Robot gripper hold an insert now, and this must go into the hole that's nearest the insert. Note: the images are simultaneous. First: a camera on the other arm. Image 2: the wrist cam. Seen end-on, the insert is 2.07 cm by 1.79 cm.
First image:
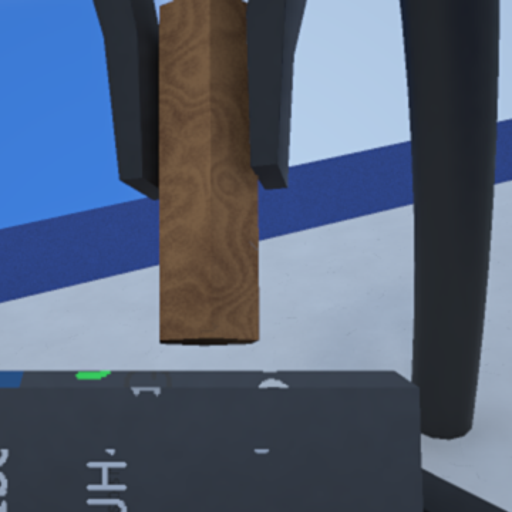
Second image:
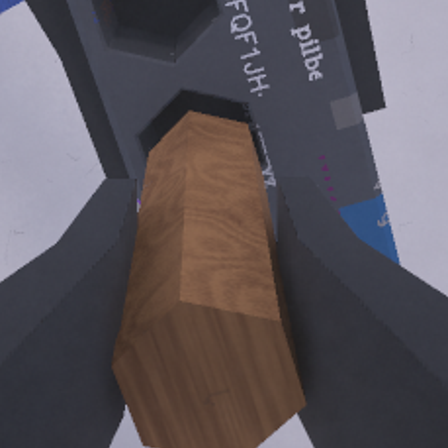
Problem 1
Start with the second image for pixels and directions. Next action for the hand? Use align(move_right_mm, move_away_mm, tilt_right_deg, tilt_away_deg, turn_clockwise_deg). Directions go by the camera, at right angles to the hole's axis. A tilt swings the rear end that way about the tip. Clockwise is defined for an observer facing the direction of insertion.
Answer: align(-0.9, 0.0, 0, 0, 0)
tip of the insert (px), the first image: (207, 342)
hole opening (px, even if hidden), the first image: (212, 379)
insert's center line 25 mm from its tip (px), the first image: (206, 211)
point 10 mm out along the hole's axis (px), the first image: (212, 325)
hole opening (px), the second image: (201, 151)
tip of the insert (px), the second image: (206, 164)
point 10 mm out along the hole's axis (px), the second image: (201, 171)
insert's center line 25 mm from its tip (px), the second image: (207, 226)
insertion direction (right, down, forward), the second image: [0.00, -0.32, 0.95]
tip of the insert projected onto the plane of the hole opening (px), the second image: (206, 151)
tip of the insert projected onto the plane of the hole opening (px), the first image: (207, 379)
